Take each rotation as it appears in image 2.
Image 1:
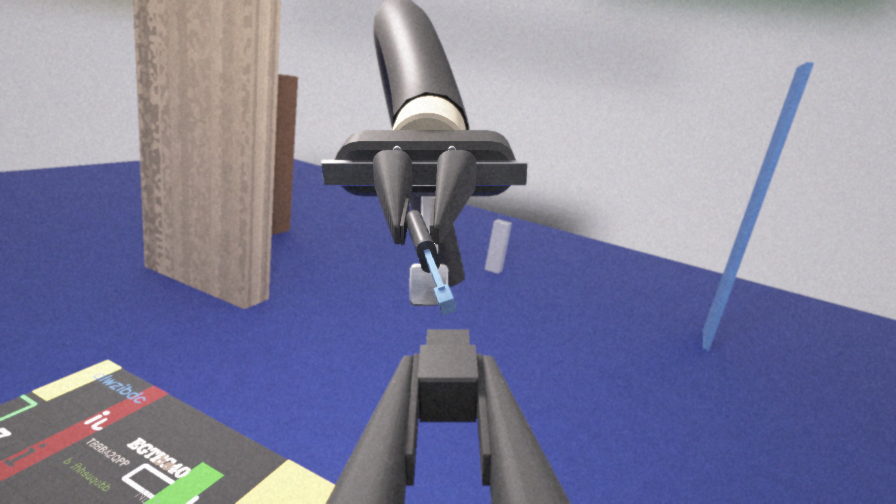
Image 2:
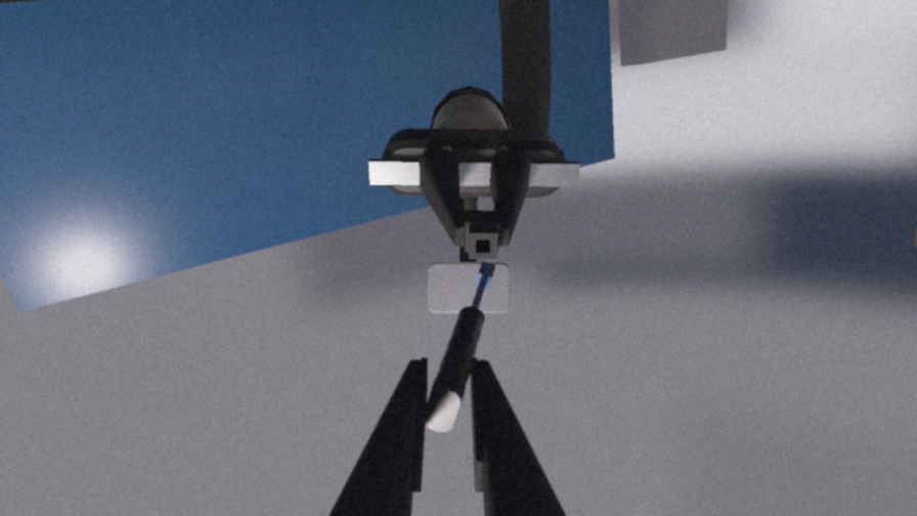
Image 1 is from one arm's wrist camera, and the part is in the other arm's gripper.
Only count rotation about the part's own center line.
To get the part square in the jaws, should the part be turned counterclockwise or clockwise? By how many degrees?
Counterclockwise, 14 deg
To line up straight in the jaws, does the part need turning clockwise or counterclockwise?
Counterclockwise
